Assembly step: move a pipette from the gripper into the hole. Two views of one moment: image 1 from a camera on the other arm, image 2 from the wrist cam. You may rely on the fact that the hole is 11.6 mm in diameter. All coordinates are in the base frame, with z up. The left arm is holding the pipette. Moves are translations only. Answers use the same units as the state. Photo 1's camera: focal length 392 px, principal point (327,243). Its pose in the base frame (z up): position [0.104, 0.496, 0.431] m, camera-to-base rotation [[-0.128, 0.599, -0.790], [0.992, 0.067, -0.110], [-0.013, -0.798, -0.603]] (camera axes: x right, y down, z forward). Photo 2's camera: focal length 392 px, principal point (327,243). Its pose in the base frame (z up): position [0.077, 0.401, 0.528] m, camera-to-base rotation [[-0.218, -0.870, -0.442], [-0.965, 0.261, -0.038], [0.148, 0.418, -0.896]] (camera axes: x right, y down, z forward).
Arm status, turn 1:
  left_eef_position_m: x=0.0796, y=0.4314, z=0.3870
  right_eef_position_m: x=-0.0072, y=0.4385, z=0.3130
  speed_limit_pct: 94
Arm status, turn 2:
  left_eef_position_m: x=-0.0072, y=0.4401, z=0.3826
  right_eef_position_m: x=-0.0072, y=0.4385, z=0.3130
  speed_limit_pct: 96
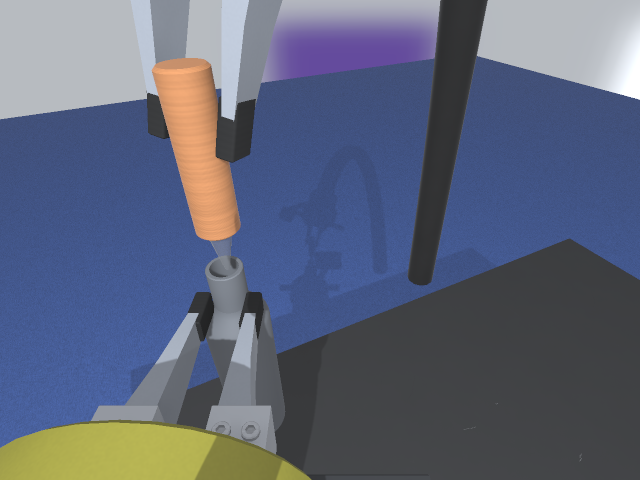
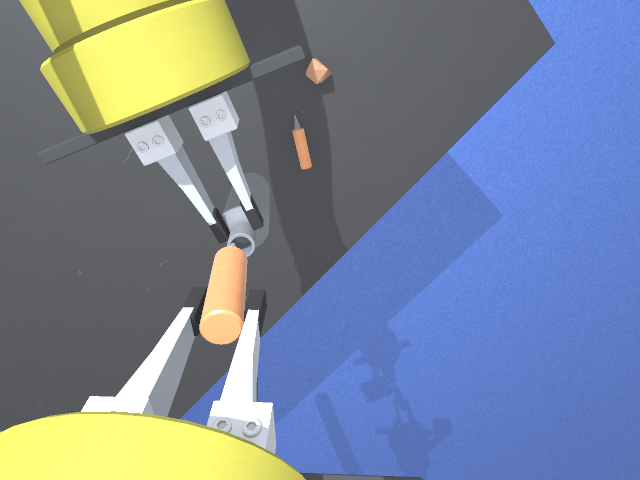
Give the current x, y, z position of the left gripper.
x=-0.0072, y=0.4401, z=0.3826
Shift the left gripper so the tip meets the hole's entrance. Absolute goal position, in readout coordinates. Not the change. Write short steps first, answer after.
Now at x=-0.0072, y=0.4401, z=0.3826
Move by x=-0.0034, y=-0.0031, z=-0.0026
x: -0.0072 - 0.0034 = -0.0106
y: 0.4401 - 0.0031 = 0.4370
z: 0.3826 - 0.0026 = 0.3800
=> x=-0.0106, y=0.4370, z=0.3800
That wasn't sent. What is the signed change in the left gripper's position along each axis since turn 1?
x=-0.0868, y=0.0087, z=-0.0044
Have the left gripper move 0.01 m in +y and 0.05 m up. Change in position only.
x=0.0000, y=0.0100, z=0.0500
